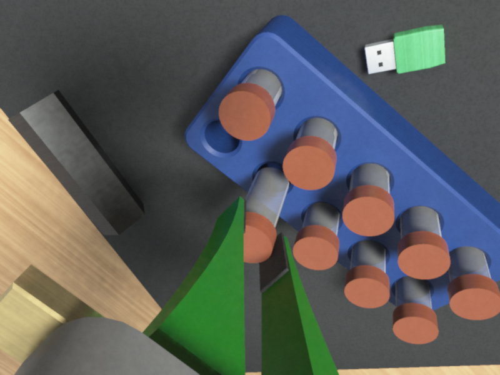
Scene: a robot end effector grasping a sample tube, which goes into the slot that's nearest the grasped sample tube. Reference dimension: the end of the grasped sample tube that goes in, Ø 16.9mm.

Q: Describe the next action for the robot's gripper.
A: It's lined up and straight, so push it straight in.
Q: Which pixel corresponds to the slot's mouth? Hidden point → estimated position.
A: (272, 179)
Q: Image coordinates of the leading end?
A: (272, 181)
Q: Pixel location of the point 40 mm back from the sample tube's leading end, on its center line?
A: (250, 235)
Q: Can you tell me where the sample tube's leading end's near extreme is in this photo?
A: (276, 169)
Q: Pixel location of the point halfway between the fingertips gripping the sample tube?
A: (252, 226)
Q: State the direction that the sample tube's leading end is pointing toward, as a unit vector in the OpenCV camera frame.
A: [0.26, -0.56, 0.78]
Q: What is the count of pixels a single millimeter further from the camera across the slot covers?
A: 1.7
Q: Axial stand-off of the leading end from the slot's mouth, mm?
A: 1.1 mm
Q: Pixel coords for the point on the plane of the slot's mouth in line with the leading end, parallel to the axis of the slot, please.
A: (272, 179)
